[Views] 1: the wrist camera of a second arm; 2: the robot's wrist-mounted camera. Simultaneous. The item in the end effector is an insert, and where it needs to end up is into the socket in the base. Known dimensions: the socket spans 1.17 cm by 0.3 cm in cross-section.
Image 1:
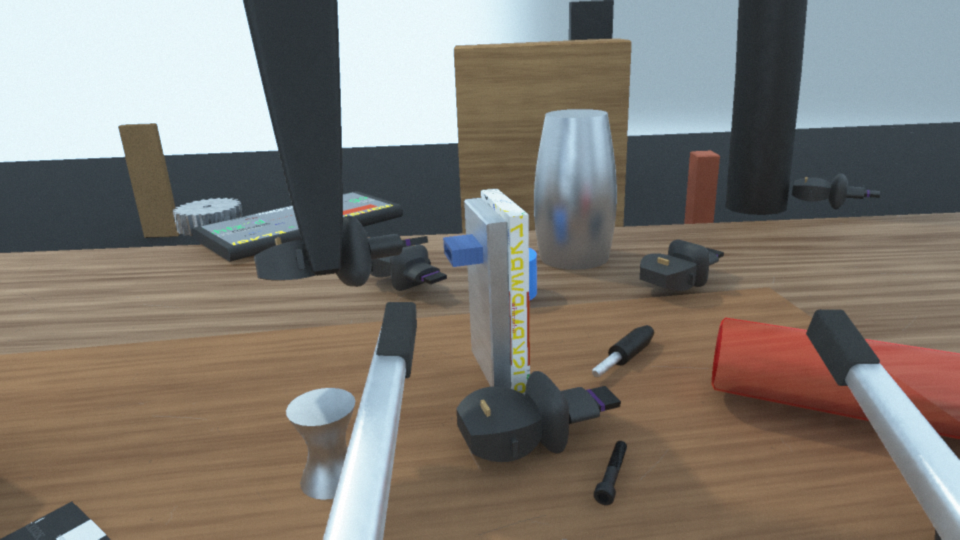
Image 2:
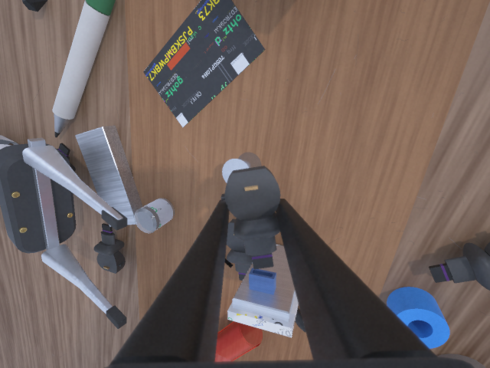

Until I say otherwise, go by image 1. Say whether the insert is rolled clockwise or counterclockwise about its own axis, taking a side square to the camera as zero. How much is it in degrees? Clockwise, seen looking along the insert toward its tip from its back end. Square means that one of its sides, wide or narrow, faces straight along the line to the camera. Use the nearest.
1° counterclockwise

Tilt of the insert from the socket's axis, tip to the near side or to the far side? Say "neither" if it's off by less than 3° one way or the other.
Far side

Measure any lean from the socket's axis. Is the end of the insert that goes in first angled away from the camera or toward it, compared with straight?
away

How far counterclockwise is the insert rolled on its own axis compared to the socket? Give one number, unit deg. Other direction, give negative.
20

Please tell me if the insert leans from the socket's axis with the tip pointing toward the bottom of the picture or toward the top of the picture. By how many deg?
2° up

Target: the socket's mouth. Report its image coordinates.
[447, 251]

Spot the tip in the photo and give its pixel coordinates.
[423, 240]

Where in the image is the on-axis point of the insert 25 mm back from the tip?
[351, 251]

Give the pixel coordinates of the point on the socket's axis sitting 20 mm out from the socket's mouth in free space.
[390, 259]

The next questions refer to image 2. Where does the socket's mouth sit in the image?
[262, 273]

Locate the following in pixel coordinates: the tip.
[263, 267]

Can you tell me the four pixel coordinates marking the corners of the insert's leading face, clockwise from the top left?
[254, 267], [272, 264], [273, 266], [254, 269]

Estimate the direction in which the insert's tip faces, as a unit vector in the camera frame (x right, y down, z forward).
[0.15, 0.96, 0.25]

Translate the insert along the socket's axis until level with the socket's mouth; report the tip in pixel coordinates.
[263, 279]

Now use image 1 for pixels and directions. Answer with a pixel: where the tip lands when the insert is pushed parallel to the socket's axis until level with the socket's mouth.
[446, 237]
